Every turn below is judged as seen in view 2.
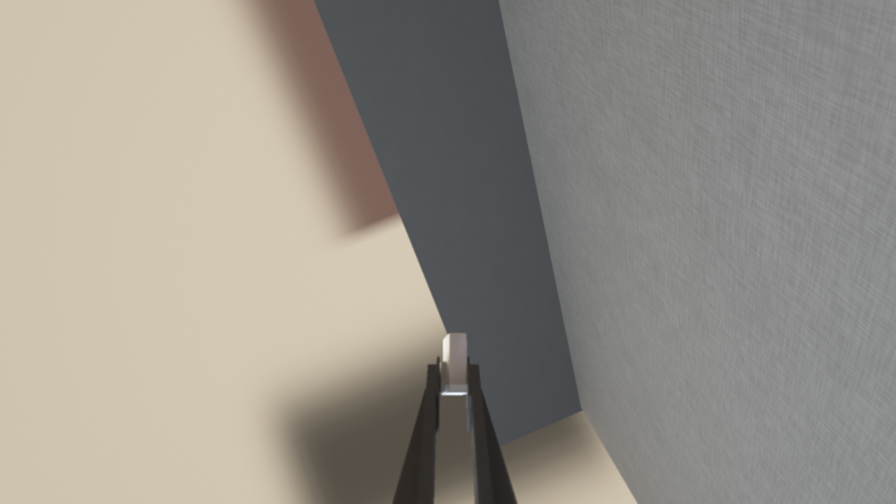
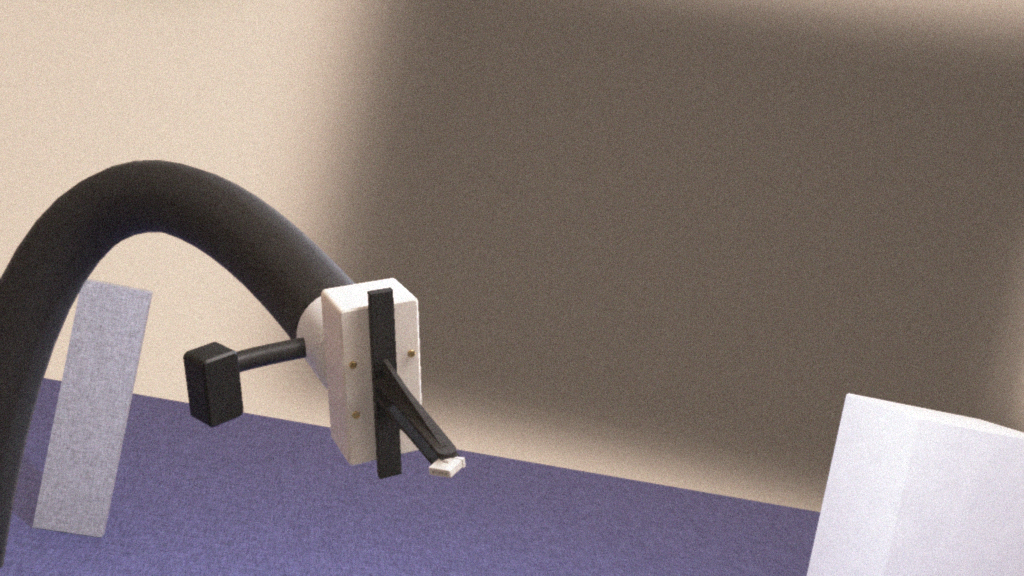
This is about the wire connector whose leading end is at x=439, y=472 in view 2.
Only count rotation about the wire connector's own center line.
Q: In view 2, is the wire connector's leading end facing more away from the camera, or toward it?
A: toward
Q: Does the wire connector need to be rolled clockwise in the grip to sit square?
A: yes
